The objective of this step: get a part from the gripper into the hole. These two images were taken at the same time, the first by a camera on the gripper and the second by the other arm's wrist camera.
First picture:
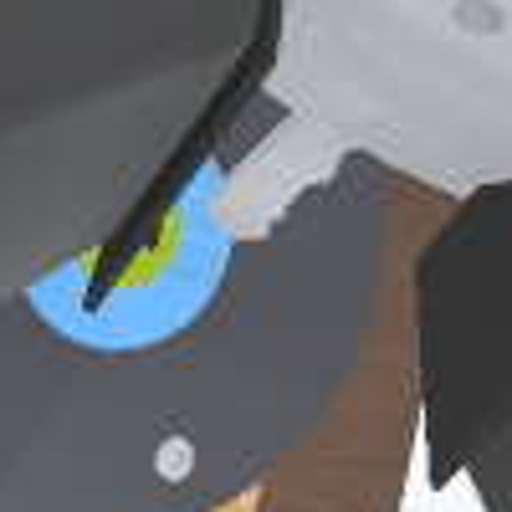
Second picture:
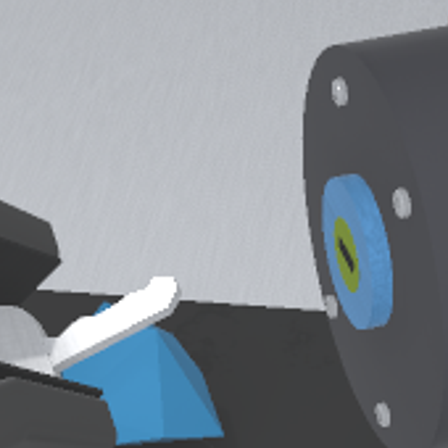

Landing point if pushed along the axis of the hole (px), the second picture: x=339, y=252
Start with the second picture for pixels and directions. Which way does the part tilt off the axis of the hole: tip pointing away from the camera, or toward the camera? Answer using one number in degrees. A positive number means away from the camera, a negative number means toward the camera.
-15.3
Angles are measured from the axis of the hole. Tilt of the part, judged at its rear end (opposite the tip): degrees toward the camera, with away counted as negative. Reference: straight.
-15.3°
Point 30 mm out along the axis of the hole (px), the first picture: x=194, y=237
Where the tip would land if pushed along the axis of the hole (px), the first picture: x=161, y=218
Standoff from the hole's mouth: 30.0 mm
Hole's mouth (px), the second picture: x=346, y=254
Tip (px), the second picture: x=177, y=286
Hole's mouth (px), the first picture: x=129, y=229
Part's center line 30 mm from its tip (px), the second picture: x=28, y=363
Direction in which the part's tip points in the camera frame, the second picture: [0.89, -0.44, -0.10]
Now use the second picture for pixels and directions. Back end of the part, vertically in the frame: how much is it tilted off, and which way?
15.3°, down
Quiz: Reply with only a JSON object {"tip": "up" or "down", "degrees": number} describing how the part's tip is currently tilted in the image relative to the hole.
{"tip": "up", "degrees": 15.3}
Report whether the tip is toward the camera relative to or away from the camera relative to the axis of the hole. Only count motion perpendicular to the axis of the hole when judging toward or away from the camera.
Away
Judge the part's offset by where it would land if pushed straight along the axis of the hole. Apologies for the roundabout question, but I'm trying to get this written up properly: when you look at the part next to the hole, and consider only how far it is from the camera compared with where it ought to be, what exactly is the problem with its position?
It's too far from the camera
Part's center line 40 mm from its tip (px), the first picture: x=429, y=46
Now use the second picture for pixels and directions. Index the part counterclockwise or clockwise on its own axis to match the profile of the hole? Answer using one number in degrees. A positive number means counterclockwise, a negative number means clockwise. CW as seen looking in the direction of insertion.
9.8
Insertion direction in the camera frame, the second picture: [0.95, -0.24, 0.21]
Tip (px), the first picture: x=232, y=223
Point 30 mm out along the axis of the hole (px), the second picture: x=181, y=289
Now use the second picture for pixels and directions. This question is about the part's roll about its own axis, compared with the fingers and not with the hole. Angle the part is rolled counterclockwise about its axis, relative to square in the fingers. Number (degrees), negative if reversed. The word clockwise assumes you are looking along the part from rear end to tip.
-0.4
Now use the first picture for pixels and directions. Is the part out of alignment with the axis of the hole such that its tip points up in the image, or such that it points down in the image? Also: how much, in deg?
Down, 20.5°
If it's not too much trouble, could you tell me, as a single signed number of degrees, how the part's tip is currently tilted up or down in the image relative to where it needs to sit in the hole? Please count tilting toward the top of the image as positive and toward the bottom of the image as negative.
-20.5°
